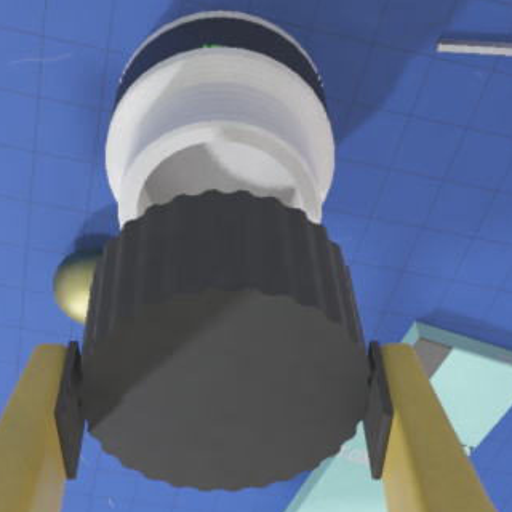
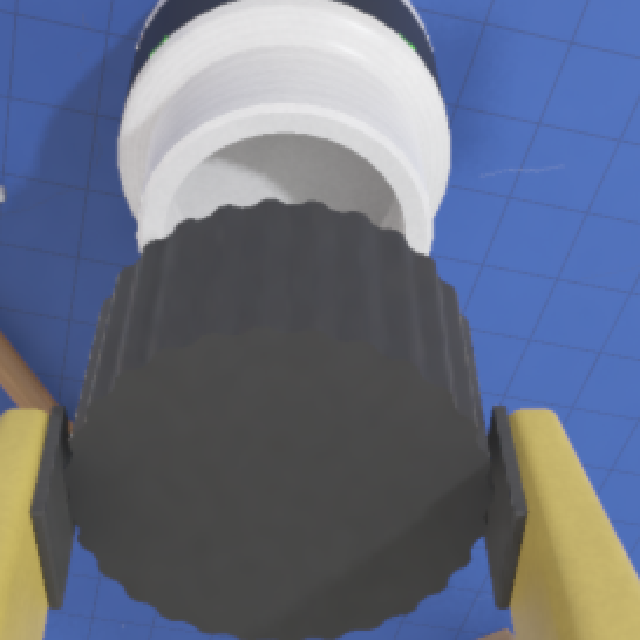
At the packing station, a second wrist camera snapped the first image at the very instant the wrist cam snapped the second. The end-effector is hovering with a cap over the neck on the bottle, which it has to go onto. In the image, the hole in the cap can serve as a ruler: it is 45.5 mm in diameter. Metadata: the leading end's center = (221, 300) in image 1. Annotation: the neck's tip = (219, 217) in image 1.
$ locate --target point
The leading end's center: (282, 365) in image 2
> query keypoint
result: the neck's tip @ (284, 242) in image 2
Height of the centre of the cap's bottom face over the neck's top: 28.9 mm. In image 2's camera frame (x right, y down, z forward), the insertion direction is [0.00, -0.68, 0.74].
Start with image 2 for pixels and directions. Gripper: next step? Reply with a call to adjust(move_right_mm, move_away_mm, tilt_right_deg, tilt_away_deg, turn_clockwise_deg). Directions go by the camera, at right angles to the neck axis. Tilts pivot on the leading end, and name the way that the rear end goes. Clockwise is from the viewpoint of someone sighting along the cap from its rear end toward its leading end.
adjust(0.4, -0.1, 1, 2, 0)
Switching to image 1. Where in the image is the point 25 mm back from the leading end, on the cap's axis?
(224, 397)
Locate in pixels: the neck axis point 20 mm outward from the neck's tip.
(219, 273)
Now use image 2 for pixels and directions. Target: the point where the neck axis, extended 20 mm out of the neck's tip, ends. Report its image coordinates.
(285, 323)
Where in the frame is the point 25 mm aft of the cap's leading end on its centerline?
(277, 496)
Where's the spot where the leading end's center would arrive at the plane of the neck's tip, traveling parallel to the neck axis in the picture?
(282, 242)
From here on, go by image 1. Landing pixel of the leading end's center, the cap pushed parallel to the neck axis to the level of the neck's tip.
(221, 217)
